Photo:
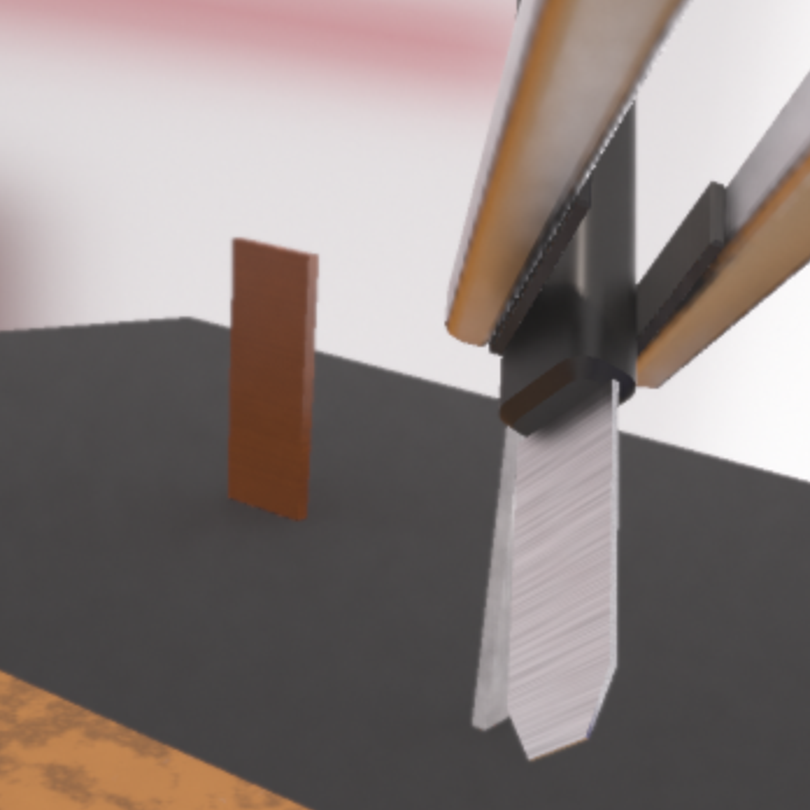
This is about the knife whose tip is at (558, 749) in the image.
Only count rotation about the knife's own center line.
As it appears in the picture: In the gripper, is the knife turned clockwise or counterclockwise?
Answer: clockwise
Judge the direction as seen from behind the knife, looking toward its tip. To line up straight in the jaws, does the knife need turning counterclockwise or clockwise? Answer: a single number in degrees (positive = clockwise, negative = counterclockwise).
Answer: 19.3
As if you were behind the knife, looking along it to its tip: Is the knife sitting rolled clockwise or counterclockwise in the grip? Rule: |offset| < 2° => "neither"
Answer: counterclockwise
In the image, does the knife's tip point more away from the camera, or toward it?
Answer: toward
